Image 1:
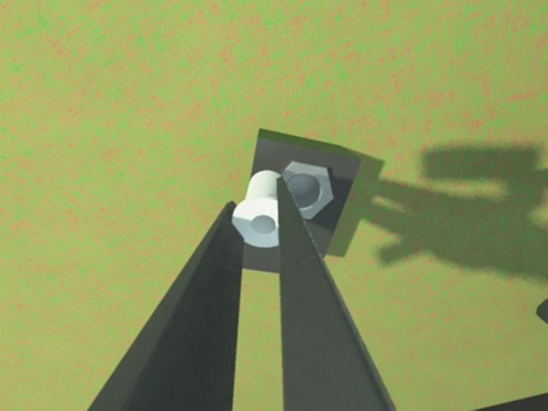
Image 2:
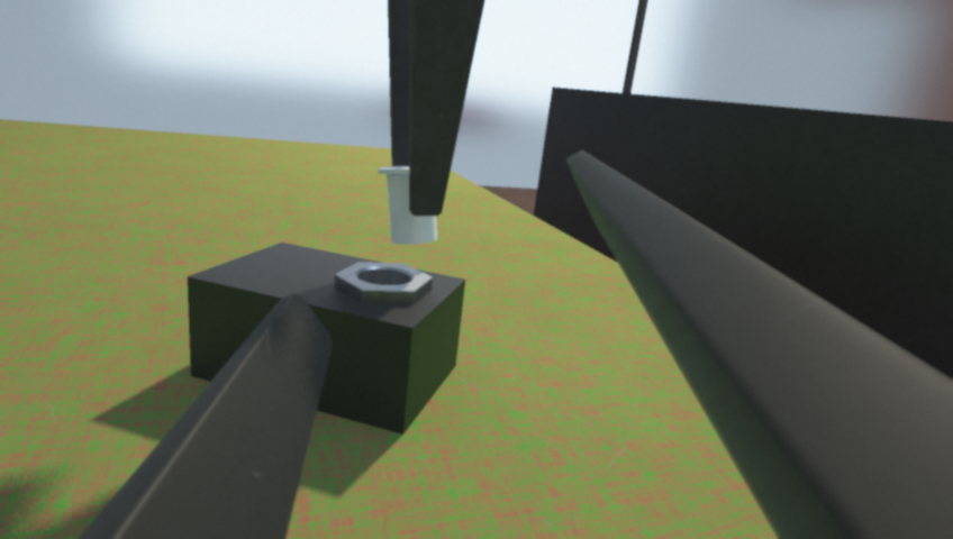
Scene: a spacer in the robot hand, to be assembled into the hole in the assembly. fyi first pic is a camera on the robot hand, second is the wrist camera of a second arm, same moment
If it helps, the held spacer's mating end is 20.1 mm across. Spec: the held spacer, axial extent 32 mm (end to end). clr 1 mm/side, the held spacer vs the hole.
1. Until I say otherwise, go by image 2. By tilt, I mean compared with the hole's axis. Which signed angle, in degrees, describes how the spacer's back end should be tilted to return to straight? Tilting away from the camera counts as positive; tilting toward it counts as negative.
-5.5°
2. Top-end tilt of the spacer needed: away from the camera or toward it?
The top end needs tilting 5.5° toward the camera.
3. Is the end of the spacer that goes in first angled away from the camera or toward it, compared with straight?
toward
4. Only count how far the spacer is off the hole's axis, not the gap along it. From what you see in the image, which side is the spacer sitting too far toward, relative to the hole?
The right
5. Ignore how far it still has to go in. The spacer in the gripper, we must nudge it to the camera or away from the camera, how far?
To the camera, 19.3 mm.
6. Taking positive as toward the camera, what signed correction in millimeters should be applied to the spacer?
+19.3 mm
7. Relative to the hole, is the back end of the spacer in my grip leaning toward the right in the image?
No
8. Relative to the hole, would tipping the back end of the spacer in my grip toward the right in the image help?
Yes
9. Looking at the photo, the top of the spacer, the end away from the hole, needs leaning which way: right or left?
right
